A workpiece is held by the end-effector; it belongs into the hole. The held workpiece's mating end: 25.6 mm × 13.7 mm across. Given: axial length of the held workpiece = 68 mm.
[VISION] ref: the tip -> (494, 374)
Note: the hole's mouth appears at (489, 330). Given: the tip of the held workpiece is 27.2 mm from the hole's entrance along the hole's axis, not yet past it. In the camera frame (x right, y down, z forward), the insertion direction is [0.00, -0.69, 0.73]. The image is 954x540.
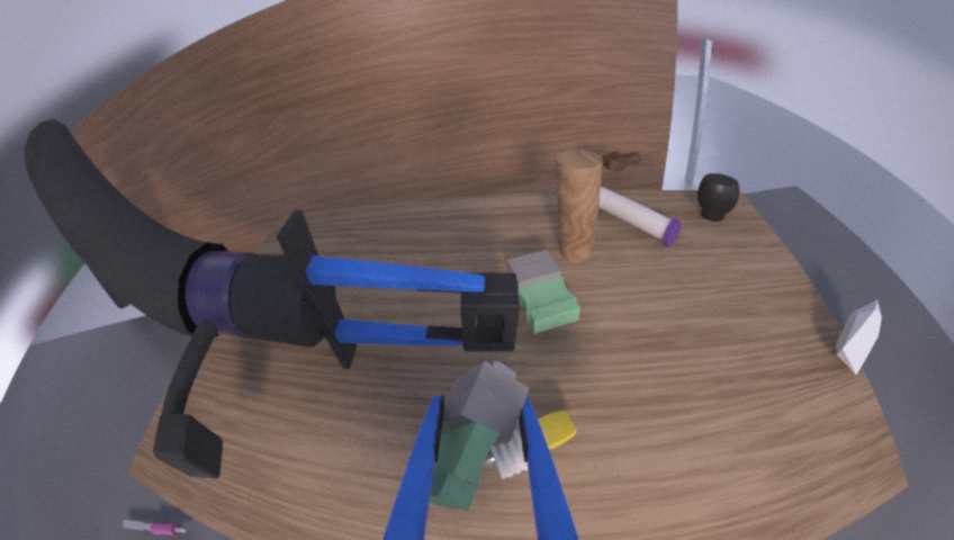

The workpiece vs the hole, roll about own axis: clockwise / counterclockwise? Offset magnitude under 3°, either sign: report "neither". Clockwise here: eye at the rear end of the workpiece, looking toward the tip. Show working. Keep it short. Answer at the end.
Across its tip, its midline runs from (483, 367) to (504, 380)
Matched to the hole, that would run from (481, 370) to (506, 378)
So it's rolled about 30° clockwise
Final answer: clockwise
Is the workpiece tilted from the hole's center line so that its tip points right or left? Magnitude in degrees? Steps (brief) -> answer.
Tip at (494, 374)
50 mm back along its center line: (453, 466)
If it were straight, that would be at (496, 473)
The difference has a component of 42.6 px left
At about 2.38 px/mm, that's 42.6 / 2.38 = 17.9 mm
Its rear end leans asin(17.9 / 50) = 21° that way, so its tip points right
Final answer: right, 21°
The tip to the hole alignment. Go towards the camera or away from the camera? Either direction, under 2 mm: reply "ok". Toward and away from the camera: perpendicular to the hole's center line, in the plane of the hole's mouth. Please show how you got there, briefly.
Tip at (494, 374), hole at (489, 330)
Gap along the axis ≈ 27.2 mm
Pushed straight in, it lands at (492, 329)
Its miss has a component of 0.9 px towards the camera
Scale that way ≈ 1.1 px/mm
Offset = 0.9 / 1.1 = 0.8 mm
Final answer: ok
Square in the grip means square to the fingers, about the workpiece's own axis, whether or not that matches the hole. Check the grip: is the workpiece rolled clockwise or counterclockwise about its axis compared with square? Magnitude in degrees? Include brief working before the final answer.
Across its tip, its midline runs from (483, 367) to (504, 380)
Square in the fingers, that would run from (481, 370) to (506, 378)
So it's rolled about 30° clockwise
Final answer: clockwise, 30°
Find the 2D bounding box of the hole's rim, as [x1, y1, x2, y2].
[475, 315, 504, 344]
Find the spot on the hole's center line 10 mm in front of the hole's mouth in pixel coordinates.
(489, 346)
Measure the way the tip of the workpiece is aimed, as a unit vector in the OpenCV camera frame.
[0.36, -0.63, 0.69]
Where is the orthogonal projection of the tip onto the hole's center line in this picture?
(490, 375)
